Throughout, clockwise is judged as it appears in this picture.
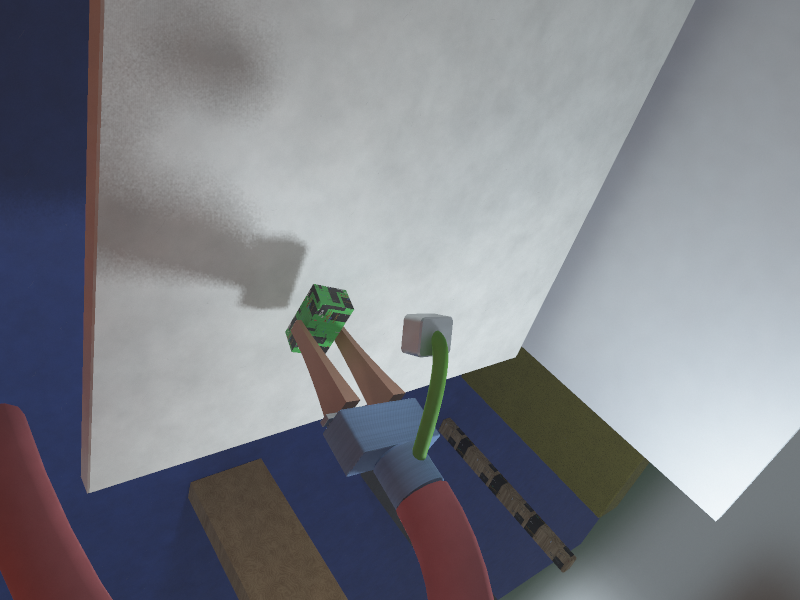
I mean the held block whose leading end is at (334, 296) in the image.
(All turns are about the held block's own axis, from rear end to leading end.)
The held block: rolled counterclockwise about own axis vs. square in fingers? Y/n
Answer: No
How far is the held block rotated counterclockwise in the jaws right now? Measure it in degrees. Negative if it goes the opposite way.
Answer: -13
